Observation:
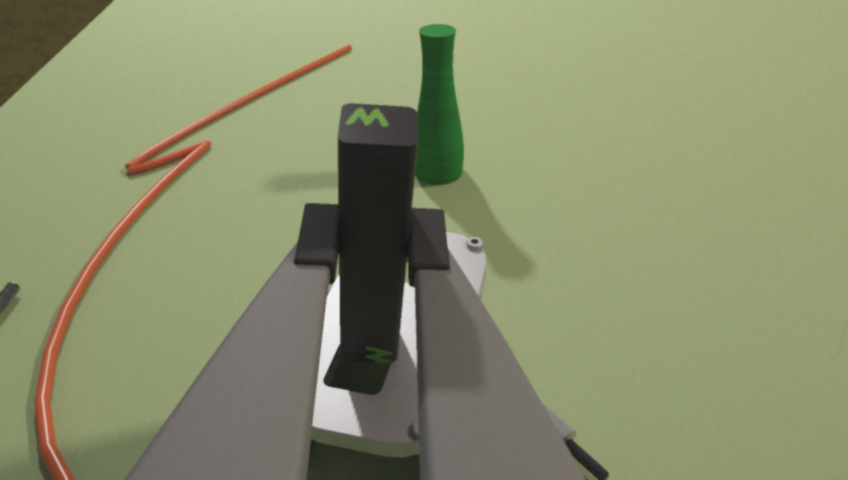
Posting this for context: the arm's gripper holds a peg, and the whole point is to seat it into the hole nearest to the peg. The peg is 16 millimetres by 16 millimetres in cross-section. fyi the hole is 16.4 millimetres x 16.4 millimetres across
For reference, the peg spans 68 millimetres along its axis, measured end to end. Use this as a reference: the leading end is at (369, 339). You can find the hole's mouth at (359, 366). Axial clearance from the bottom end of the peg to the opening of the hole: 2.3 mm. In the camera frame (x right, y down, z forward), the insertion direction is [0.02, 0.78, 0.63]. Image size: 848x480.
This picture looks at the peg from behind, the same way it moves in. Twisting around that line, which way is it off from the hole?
Counterclockwise.

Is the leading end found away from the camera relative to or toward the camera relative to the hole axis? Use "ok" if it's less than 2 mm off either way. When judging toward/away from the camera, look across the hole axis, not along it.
away

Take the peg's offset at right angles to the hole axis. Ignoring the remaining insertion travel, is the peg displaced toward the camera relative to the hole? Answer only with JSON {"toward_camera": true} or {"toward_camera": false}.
{"toward_camera": false}

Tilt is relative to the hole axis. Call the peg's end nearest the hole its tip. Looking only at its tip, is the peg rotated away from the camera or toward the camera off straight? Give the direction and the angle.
Away from the camera, 3°

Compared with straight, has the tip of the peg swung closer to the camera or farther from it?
farther

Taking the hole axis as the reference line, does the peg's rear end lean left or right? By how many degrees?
right, 6°

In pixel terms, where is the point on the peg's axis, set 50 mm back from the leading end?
(375, 195)

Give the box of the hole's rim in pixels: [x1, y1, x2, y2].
[319, 339, 396, 396]

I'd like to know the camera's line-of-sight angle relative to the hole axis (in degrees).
39°

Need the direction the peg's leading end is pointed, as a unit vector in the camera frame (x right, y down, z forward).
[-0.09, 0.75, 0.65]

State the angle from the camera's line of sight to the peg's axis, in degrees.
40°

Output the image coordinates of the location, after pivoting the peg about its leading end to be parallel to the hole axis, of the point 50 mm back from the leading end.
(352, 191)

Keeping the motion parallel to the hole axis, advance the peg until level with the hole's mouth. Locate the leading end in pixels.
(370, 344)
